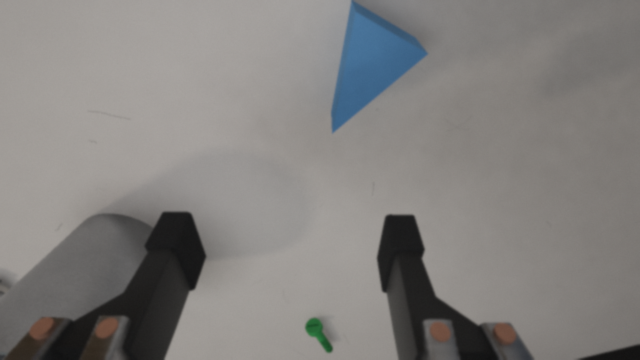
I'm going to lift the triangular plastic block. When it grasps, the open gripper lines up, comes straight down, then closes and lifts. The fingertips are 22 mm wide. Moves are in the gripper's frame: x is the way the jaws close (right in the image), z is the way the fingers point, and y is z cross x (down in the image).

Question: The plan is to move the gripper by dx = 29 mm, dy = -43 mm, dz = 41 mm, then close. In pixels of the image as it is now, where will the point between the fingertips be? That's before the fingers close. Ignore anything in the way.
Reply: (372, 75)

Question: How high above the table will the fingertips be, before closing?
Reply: 30 mm

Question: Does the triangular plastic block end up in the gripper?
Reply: No.

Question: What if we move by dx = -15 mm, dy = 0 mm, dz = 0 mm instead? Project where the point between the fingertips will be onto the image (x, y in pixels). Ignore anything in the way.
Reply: (248, 236)

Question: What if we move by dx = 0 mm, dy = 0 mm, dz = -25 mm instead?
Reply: (283, 301)
